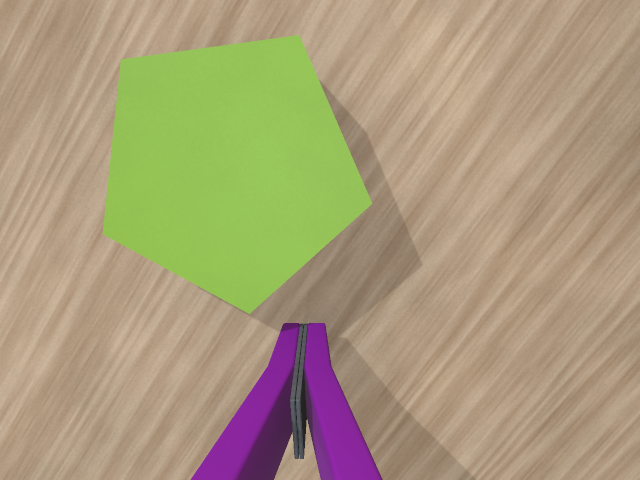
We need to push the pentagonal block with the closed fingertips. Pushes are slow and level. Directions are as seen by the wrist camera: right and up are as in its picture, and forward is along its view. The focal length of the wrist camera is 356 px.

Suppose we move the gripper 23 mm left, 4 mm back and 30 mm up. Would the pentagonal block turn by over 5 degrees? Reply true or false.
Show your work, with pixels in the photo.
The push goes from (305, 348) to (238, 265).
In the photo, it goes mostly up.
The center of mass is at (238, 175).
The push's line passes left of the center of mass.
Pushing up, left of the center of mass, turns it clockwise.
Answer: true
